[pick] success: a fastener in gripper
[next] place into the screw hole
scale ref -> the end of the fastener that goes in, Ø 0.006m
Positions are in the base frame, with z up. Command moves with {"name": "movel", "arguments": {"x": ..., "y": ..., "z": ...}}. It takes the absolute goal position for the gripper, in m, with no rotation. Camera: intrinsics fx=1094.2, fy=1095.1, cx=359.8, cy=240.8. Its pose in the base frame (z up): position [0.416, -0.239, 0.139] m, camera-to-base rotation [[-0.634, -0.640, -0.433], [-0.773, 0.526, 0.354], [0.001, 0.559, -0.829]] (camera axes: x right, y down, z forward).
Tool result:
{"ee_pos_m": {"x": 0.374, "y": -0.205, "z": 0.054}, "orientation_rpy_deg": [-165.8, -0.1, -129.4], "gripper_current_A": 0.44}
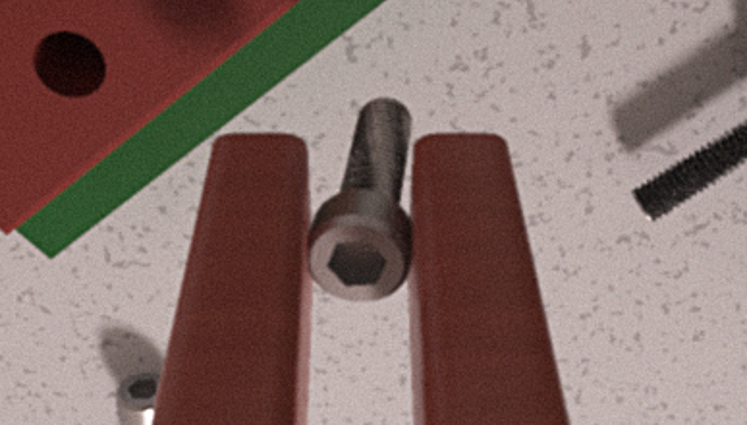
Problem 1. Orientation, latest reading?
[-165.8, -0.1, -129.4]
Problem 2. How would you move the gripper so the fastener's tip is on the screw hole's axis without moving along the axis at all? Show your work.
Now at {"x": 0.374, "y": -0.205, "z": 0.054}
Move by {"x": 0.025, "y": 0.021, "z": 0.000}
x: 0.374 + 0.025 = 0.399
y: -0.205 + 0.021 = -0.184
z: 0.054 + 0.000 = 0.054
So: {"name": "movel", "arguments": {"x": 0.399, "y": -0.184, "z": 0.054}}
